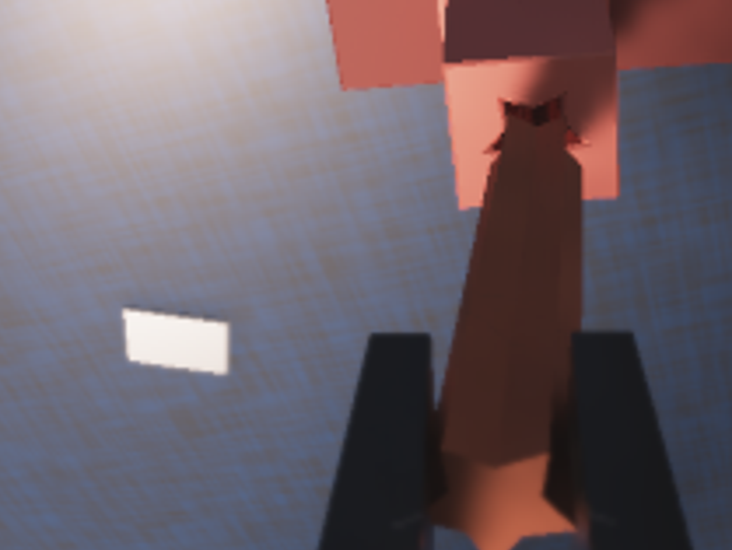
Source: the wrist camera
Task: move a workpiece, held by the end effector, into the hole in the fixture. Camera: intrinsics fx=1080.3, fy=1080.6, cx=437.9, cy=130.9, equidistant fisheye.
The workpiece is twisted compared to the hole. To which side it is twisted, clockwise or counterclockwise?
Clockwise
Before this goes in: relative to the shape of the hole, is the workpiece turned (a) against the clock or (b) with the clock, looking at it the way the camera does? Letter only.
b
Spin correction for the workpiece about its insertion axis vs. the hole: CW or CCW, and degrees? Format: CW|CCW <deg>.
CCW 4
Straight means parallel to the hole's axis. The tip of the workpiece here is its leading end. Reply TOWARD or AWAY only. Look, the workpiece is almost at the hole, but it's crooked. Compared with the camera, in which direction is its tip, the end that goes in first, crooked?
AWAY
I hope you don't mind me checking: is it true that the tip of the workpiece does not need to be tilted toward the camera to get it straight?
No
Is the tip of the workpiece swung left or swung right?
It's swung right.
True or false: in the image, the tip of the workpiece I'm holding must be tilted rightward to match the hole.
False
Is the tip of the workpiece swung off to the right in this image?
Yes.
